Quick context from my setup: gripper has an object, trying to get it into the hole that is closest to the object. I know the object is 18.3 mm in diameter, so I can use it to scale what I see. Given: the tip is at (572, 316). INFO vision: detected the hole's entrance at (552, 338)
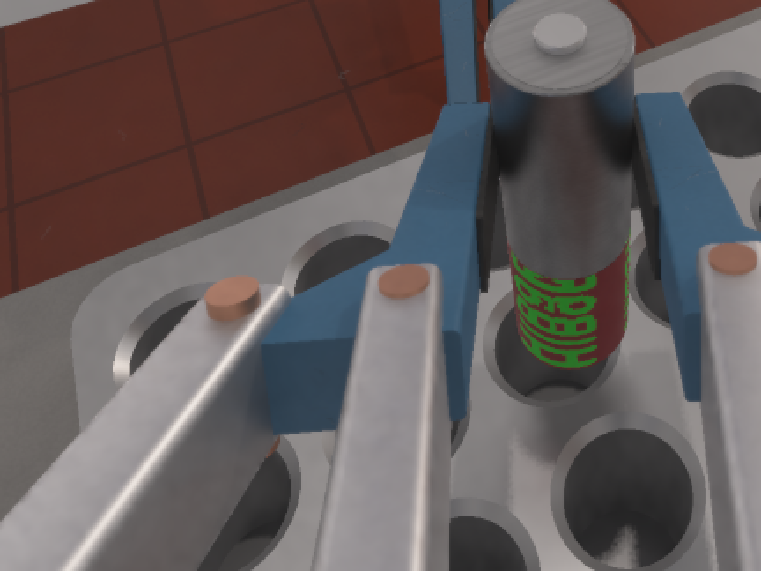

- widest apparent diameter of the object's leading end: 111 px
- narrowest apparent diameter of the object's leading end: 103 px
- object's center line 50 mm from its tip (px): (563, 118)
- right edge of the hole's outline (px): (609, 332)
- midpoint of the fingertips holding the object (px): (564, 129)
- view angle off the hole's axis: 28°
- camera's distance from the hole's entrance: 18.8 cm
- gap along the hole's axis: 16.7 mm
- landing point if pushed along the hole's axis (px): (574, 366)
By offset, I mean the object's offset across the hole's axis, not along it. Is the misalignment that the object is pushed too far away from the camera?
No
